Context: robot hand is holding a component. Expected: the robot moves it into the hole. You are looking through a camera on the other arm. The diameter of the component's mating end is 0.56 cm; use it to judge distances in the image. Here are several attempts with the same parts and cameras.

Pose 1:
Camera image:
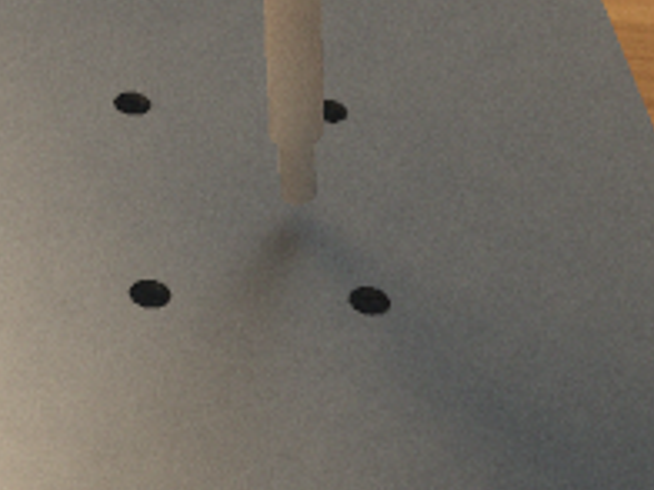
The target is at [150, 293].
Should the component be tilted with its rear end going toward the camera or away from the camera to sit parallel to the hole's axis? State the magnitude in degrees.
4.2 degrees toward
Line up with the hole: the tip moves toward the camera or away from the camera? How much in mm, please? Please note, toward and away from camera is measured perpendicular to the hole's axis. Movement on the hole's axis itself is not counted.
23.7 mm toward
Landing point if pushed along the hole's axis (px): [293, 216]
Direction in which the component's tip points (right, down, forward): [0.14, 0.72, 0.68]

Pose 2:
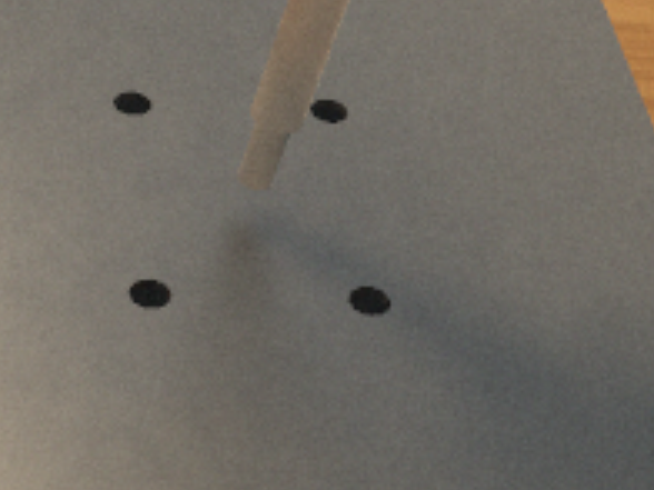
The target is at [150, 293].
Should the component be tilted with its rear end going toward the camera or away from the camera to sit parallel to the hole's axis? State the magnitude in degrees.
8.6 degrees toward
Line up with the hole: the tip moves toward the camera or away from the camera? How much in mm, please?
23.2 mm toward
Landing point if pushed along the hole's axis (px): [247, 209]
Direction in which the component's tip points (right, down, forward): [-0.20, 0.72, 0.67]

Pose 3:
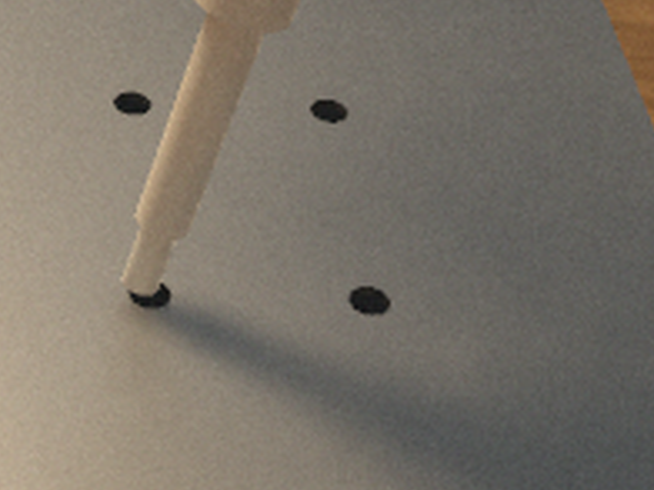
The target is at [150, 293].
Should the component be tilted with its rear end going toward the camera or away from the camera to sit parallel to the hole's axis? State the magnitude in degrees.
9.6 degrees toward
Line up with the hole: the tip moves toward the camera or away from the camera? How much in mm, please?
0.6 mm away
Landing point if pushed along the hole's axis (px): [138, 295]
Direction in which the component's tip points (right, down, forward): [-0.24, 0.72, 0.65]

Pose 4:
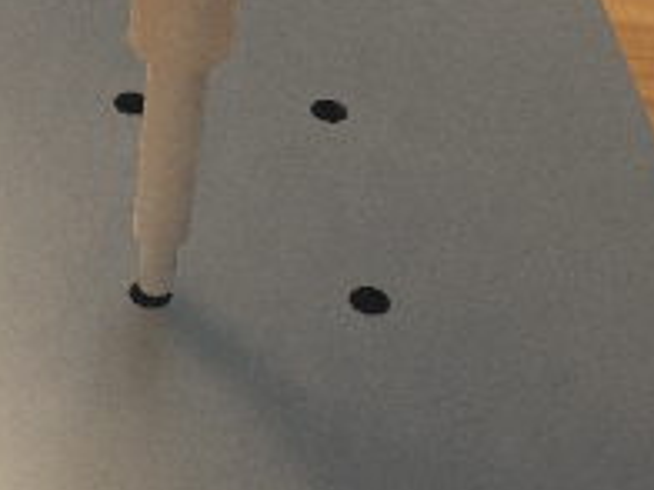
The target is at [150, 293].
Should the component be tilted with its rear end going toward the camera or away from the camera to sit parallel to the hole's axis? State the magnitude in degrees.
4.3 degrees away
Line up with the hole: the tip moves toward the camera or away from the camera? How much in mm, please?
1.5 mm toward
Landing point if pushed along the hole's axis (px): [155, 287]
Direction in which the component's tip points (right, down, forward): [0.00, 0.59, 0.81]

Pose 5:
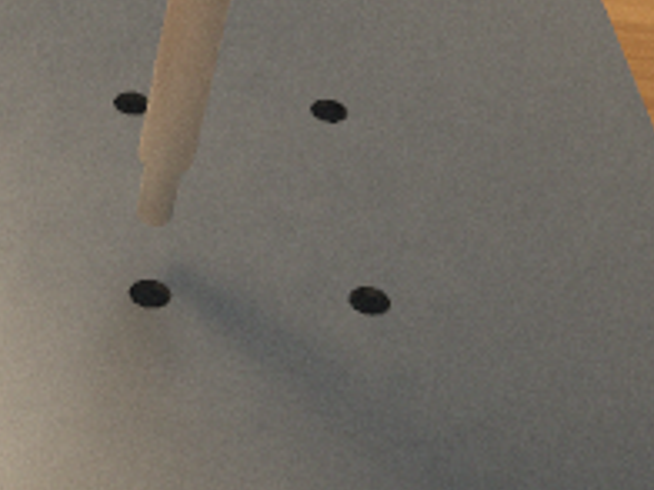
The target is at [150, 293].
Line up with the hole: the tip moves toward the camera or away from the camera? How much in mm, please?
9.0 mm toward
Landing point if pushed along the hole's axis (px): [147, 253]
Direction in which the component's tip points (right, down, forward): [-0.10, 0.64, 0.76]

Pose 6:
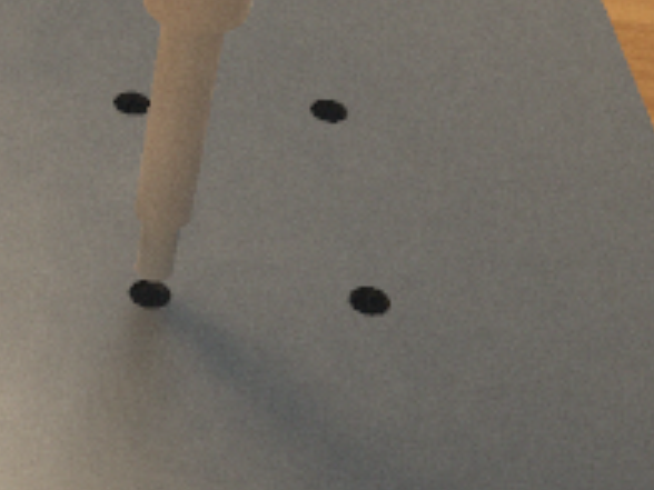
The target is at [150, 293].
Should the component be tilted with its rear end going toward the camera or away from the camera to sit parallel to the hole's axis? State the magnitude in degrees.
0.0 degrees
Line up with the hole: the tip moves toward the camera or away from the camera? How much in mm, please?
0.0 mm
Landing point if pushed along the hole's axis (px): [150, 293]
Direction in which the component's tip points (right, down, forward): [-0.05, 0.64, 0.76]

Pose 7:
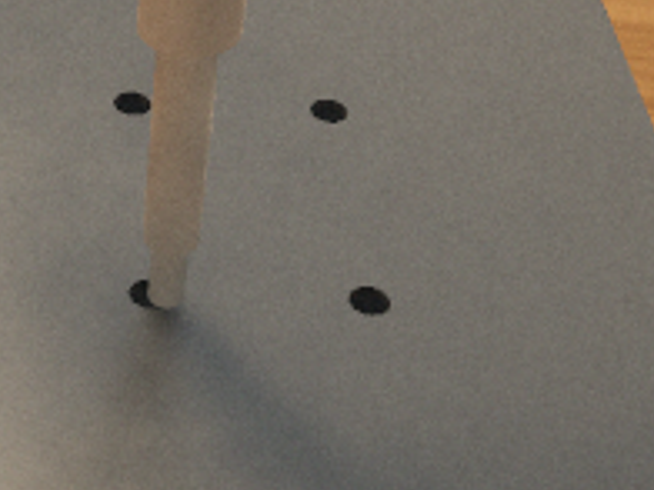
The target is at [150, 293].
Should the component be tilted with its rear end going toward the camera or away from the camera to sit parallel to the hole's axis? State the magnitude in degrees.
1.3 degrees toward
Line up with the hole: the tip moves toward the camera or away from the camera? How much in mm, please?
1.9 mm away
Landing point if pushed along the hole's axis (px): [164, 305]
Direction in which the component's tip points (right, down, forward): [0.00, 0.67, 0.74]

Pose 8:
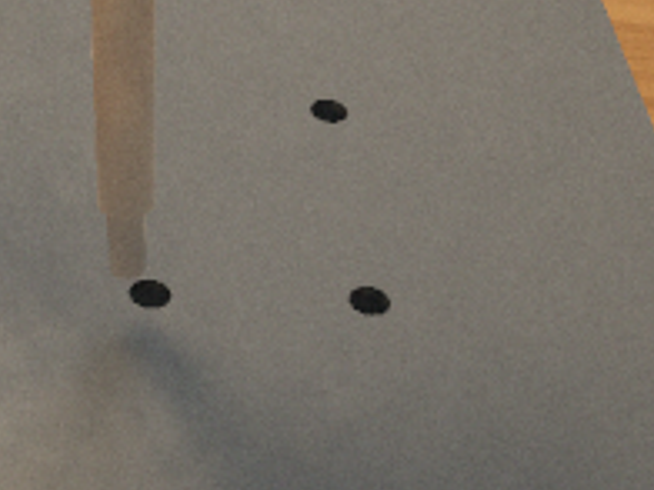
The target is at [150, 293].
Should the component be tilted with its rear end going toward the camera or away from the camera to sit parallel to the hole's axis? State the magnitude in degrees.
6.2 degrees toward
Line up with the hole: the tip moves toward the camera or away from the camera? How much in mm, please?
4.6 mm away
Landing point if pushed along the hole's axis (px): [121, 311]
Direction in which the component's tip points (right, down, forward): [0.06, 0.73, 0.68]
